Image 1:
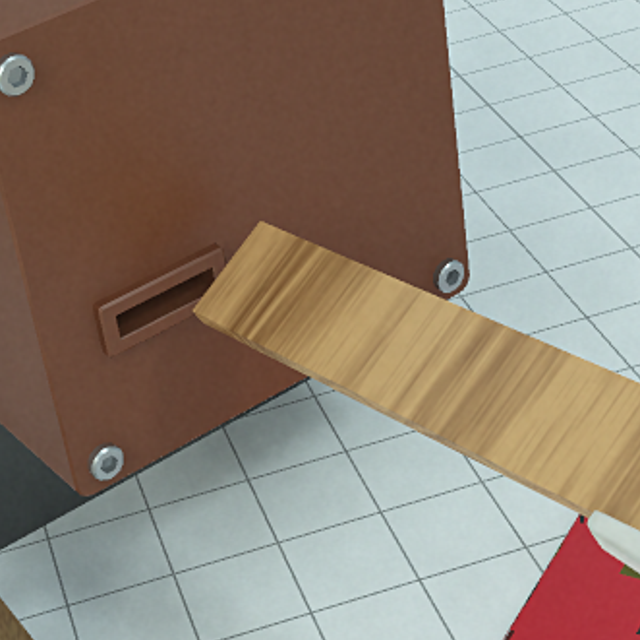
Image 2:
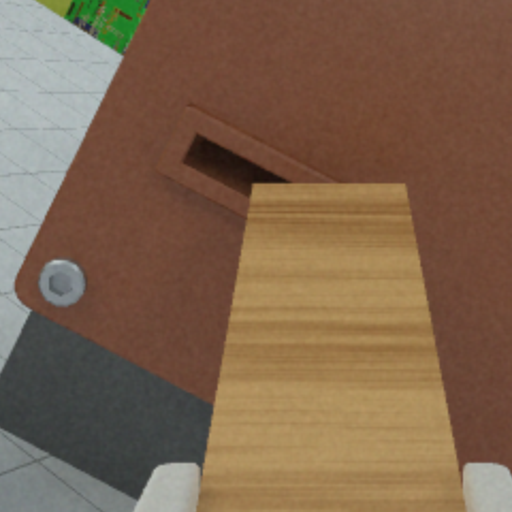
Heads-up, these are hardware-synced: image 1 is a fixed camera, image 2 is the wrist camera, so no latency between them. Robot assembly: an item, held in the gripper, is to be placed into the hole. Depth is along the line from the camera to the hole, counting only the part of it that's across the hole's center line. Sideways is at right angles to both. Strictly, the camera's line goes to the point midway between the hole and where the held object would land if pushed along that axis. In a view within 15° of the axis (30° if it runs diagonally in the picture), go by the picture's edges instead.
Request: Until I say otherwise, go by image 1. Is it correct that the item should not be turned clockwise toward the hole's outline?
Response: No
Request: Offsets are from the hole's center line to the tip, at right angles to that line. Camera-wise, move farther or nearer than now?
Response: Nearer
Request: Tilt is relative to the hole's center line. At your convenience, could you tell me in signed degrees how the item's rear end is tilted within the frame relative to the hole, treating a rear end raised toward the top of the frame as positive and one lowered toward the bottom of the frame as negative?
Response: +5°
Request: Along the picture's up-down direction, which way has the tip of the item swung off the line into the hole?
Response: Downward
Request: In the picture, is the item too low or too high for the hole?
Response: It's too high in the picture.
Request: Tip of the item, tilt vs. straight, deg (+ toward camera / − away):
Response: 4°
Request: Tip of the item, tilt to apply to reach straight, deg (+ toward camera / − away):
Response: -4°
